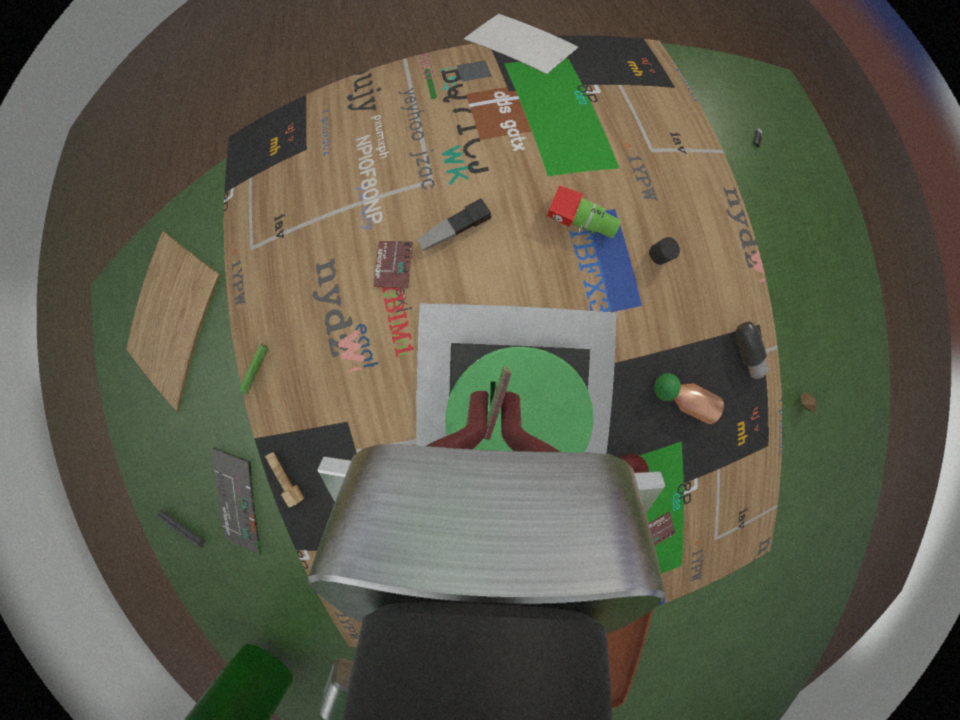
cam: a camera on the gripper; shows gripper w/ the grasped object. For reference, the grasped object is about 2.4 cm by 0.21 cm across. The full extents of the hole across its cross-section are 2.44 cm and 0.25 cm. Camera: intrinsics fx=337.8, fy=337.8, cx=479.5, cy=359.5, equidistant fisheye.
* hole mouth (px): (492, 405)
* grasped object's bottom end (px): (497, 392)
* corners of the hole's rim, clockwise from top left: (490, 381), (495, 381), (493, 428), (488, 428)
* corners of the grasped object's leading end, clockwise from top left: (503, 365), (507, 366), (491, 419), (486, 418)
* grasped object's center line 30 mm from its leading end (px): (497, 405)
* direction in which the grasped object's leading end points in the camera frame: [0.04, -0.05, 1.00]
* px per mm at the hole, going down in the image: 1.9
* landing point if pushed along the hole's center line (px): (496, 385)

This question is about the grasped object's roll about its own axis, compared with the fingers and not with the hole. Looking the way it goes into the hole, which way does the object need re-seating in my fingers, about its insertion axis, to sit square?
Counterclockwise

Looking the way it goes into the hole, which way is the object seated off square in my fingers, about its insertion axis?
Clockwise

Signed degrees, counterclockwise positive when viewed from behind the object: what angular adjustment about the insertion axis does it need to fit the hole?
+15

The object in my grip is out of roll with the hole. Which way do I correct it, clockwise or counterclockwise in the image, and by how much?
Counterclockwise, by 15°.

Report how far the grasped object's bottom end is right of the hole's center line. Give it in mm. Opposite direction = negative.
+2.2

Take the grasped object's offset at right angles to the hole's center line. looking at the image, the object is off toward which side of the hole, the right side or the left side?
the right side

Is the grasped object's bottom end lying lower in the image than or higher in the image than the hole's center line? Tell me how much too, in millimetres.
higher, 10.3 mm

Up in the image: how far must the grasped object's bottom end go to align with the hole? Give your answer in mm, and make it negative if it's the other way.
-10.3
